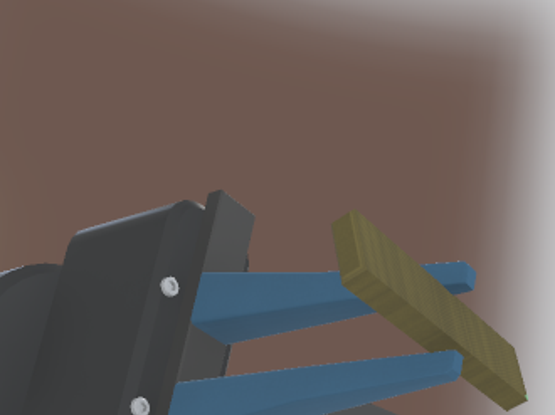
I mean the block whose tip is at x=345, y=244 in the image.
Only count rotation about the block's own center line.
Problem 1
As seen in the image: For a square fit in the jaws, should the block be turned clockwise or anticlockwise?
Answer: Clockwise
